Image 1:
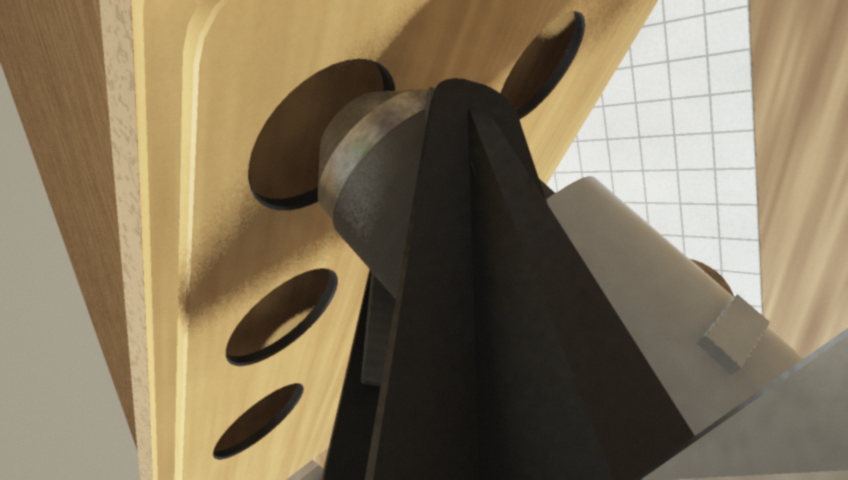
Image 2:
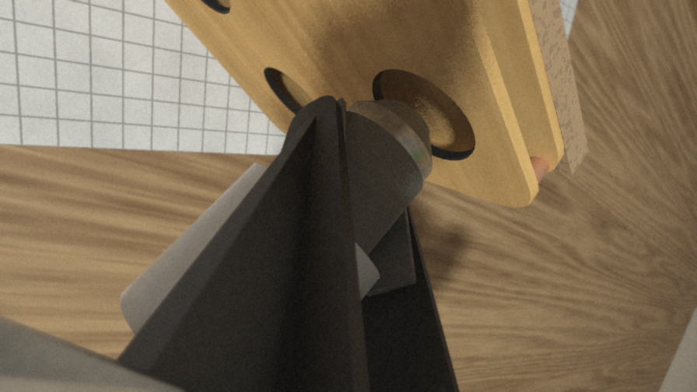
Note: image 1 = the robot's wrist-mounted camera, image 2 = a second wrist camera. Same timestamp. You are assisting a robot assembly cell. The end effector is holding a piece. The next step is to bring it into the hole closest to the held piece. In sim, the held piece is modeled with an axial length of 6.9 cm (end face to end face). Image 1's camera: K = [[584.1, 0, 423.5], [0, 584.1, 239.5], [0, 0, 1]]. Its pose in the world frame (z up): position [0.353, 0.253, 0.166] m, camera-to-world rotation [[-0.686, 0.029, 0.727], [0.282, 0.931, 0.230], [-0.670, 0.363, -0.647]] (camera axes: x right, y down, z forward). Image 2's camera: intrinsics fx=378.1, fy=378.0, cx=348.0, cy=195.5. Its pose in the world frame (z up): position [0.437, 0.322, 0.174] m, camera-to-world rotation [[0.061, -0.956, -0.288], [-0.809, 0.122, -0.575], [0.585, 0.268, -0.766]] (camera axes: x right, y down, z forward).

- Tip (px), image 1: (355, 128)
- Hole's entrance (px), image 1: (327, 140)
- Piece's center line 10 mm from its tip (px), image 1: (396, 169)
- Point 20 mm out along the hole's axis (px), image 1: (412, 221)
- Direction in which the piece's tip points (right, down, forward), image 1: [-0.66, -0.68, 0.30]
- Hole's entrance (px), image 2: (420, 118)
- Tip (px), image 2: (406, 122)
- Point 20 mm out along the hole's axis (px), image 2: (368, 181)
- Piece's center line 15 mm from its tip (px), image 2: (367, 165)
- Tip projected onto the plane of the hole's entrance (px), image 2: (408, 120)
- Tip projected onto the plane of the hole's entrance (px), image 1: (352, 125)
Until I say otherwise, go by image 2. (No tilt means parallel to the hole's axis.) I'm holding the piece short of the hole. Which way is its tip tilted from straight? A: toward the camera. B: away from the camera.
B
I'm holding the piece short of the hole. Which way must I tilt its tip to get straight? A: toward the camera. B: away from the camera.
A
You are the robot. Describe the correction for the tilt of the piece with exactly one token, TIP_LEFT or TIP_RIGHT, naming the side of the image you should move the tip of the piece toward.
TIP_LEFT
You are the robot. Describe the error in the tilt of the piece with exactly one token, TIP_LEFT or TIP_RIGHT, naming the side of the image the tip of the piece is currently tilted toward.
TIP_RIGHT
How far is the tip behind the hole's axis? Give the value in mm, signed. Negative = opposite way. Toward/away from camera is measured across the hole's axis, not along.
4.7
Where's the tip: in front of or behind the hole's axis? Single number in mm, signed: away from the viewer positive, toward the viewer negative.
4.7
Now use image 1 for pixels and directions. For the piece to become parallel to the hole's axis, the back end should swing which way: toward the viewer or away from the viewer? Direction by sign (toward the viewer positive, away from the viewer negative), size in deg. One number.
2
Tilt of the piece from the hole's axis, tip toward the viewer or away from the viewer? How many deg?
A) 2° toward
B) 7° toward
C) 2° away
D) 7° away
A
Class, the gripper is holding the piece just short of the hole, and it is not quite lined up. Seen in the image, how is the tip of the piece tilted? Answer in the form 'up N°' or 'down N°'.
up 2°
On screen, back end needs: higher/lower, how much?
Higher, 2°
